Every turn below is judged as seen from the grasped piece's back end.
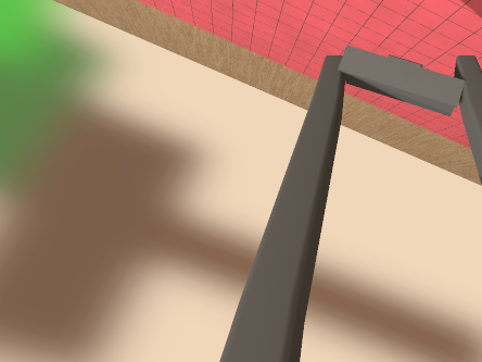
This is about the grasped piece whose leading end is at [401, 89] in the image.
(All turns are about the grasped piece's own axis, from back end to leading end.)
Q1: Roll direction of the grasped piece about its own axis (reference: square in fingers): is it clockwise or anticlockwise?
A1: Clockwise
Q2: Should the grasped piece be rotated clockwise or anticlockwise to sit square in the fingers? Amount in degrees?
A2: Anticlockwise, 19°
